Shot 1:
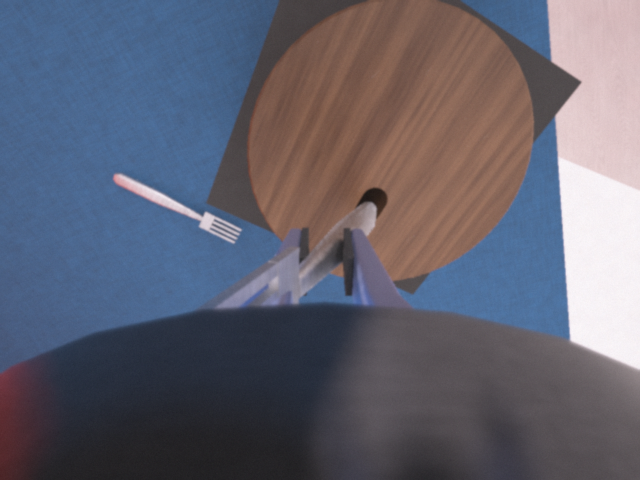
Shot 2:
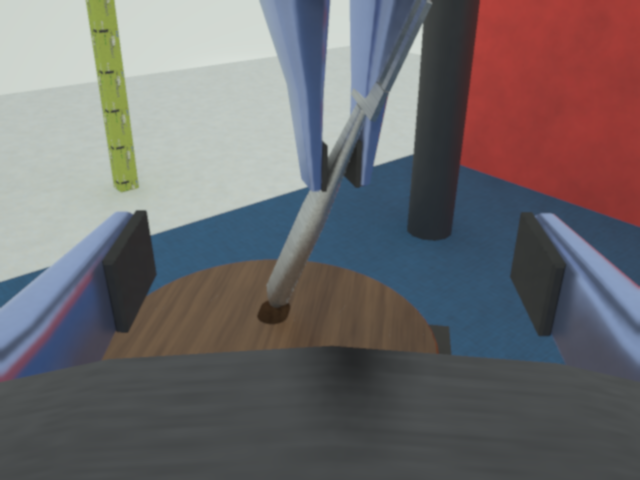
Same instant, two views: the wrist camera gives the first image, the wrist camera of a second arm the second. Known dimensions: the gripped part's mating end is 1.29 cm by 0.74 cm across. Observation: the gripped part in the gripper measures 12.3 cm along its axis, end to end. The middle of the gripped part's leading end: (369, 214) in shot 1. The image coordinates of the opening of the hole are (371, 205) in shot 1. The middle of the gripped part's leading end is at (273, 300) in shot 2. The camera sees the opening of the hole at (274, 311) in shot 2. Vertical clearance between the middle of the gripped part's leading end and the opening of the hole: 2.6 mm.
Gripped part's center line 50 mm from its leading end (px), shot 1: (338, 244)
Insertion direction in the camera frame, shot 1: [0.02, -0.47, 0.88]
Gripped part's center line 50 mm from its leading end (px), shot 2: (321, 197)
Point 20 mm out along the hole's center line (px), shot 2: (273, 266)
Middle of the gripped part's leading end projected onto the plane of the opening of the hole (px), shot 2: (274, 306)
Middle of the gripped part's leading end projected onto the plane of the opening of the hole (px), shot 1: (368, 212)
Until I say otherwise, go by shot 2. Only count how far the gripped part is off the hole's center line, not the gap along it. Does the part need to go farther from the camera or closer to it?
Closer to the camera, by 3.6 mm.
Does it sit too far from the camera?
Yes.
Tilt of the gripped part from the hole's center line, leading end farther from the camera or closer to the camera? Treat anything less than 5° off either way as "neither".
Farther
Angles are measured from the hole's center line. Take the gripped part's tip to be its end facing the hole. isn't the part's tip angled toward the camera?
no
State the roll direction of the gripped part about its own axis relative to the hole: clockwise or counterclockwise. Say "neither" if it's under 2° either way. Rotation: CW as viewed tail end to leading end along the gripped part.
Counterclockwise
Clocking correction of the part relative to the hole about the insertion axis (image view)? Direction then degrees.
CW 27 deg
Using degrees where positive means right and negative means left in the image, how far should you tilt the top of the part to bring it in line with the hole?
-20°
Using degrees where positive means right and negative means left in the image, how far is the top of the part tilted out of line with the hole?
20°
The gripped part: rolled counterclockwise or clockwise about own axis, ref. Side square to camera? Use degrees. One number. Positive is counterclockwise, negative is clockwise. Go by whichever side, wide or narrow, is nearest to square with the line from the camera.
30
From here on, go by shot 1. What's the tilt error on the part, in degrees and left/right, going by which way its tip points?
13° right
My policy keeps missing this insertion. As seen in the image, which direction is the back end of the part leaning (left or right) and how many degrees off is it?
Left, 13 degrees
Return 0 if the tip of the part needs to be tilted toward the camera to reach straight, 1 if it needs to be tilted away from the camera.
0
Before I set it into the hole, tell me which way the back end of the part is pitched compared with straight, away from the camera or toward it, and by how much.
Toward the camera by 18°
